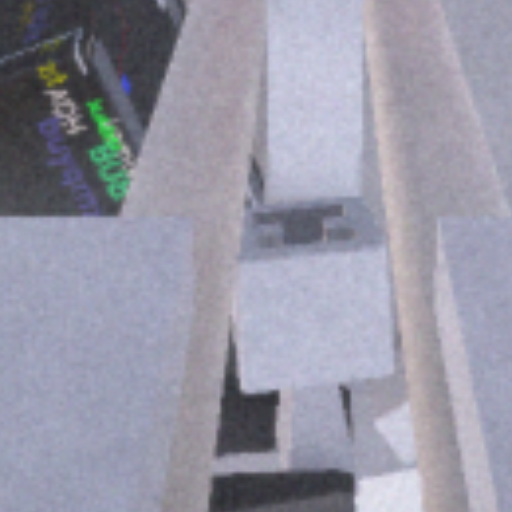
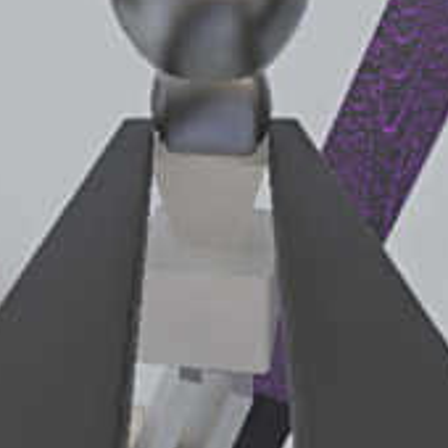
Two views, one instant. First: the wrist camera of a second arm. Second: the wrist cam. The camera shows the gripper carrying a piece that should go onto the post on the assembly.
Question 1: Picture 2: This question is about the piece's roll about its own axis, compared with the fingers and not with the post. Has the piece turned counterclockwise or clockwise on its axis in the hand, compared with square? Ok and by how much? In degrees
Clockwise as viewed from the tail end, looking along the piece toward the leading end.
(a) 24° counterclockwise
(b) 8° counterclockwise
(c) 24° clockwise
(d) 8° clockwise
d

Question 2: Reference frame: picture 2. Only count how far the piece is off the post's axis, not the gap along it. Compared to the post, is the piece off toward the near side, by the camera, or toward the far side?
Toward the near side, 2.1 mm.

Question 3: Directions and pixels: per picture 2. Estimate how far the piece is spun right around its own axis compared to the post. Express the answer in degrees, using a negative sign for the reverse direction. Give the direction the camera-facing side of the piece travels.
-8

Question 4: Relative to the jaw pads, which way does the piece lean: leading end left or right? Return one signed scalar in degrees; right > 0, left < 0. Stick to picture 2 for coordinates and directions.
0

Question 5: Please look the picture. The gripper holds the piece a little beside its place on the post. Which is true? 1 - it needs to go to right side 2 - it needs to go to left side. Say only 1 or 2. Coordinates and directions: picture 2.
1

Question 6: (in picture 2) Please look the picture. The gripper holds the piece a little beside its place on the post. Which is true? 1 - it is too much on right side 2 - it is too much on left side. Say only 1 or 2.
2

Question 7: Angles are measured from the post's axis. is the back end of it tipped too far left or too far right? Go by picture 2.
left

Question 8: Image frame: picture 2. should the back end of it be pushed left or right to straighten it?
right
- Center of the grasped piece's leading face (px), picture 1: (303,225)
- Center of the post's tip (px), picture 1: (315,167)
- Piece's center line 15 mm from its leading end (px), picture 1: (310,355)
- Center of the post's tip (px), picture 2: (216,362)
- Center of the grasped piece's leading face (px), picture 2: (210,330)
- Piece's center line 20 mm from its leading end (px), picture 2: (210,197)
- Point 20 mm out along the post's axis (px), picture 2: (266,246)
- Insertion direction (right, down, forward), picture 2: [-0.33, 0.87, 0.37]
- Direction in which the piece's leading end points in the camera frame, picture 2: [0.00, 0.94, 0.34]
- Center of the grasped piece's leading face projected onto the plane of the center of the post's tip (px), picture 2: (196,364)
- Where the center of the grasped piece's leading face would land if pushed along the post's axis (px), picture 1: (302,183)

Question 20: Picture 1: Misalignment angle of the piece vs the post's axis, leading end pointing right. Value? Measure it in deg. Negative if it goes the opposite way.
-3

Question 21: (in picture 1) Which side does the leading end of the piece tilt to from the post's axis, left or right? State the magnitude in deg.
3° left

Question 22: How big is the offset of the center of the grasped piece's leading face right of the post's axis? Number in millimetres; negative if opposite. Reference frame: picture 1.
-1.4

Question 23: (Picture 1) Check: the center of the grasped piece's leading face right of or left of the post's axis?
Left

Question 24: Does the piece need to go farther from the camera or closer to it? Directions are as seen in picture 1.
Farther from the camera, by 2.8 mm.

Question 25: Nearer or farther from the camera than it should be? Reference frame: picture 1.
nearer
